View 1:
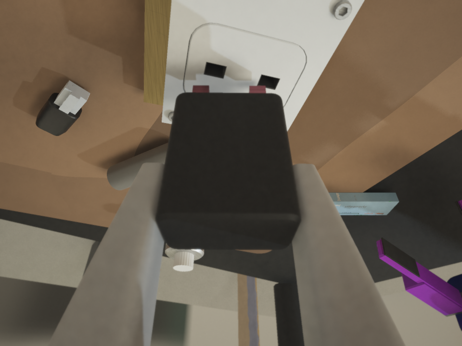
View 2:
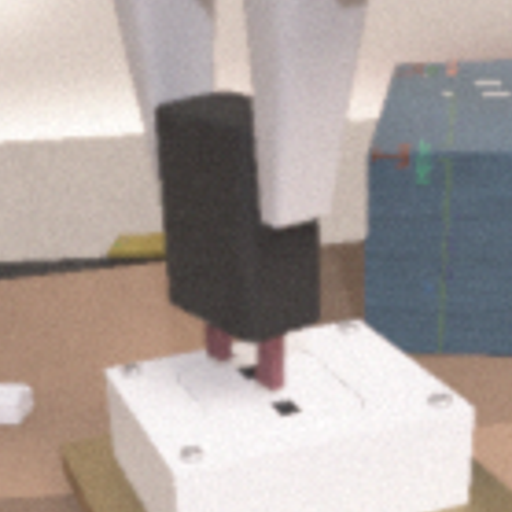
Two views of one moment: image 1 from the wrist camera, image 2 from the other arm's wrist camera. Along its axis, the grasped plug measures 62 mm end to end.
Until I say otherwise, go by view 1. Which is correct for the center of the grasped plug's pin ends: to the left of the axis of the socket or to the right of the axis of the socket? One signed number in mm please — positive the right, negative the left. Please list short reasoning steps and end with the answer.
Tip at (229, 88), socket at (242, 76)
Gap along the axis ≈ 3.8 mm
Pushed straight in, it lands at (229, 82)
Its miss has a component of 13.1 px to the left
Scale that way ≈ 2.49 px/mm
Offset = 13.1 / 2.49 = 5.3 mm
=> -5.3
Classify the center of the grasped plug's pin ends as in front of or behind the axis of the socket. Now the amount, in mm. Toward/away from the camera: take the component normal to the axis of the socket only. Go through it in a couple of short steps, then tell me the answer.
View 1: tip at (229, 88), socket at (242, 76)
View 2: tip at (244, 371), socket at (267, 389)
Let g be the gap along the axis, d the offset away from view 1's camera, and s the offset to the right in view 1
s ≈ -5.2 mm
In view 1 it looks 4.4 mm out along the axis: 0.58 g + 0.82 d + 0.03 s = 4.4
In view 2 it looks 4.5 mm out along the axis: 0.9 g - 0.26 d - 0.35 s = 4.5
Solving: g = 3.8 mm, d = 2.9 mm
=> behind, 2.9 mm
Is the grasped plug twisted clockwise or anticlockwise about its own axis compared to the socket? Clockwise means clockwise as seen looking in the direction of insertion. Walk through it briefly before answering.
Across its tip, its midline runs from (193, 88) to (264, 89)
Matched to the socket, that would run from (193, 81) to (262, 96)
So it's rolled about 14° anticlockwise
=> anticlockwise
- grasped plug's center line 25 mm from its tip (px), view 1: (228, 134)
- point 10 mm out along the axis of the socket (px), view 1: (242, 92)
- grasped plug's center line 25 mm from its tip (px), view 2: (240, 273)
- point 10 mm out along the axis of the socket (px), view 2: (266, 351)
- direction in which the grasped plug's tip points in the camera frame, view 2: [0.08, 0.87, 0.49]
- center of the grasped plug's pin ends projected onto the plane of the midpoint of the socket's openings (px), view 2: (245, 385)
